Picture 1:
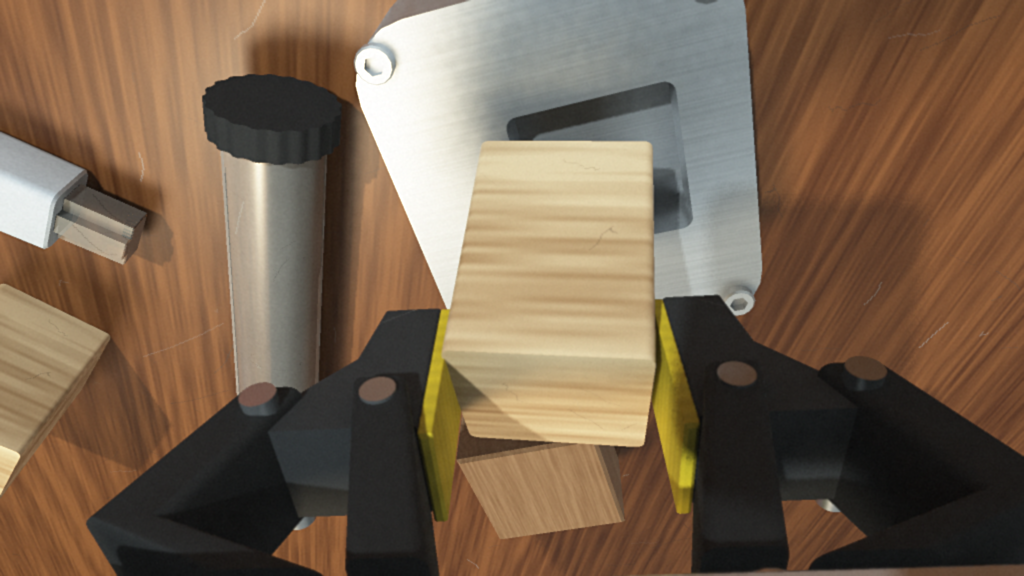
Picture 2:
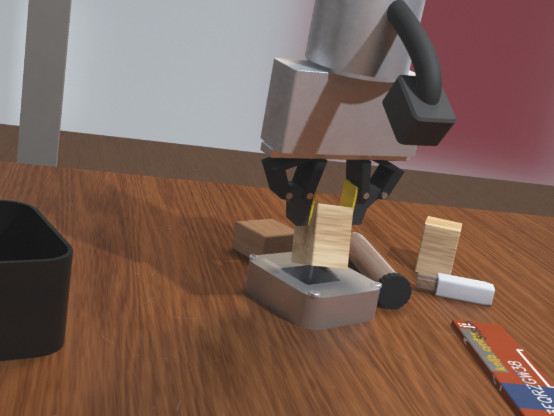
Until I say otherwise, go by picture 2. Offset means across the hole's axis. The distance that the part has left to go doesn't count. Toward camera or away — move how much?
5 mm toward the camera.
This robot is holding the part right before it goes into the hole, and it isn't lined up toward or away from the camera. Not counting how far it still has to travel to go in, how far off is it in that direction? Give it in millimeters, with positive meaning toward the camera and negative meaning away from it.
-5 mm
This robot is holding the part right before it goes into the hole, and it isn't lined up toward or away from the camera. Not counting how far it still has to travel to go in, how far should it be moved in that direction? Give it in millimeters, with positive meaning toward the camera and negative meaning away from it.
+5 mm
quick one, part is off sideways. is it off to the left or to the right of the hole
to the right
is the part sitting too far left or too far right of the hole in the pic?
too far right
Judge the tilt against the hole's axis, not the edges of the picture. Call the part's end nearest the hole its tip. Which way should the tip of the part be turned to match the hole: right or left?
Left
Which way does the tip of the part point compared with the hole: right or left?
Right
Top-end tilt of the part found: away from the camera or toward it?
The top end is tilted 17° away from the camera.
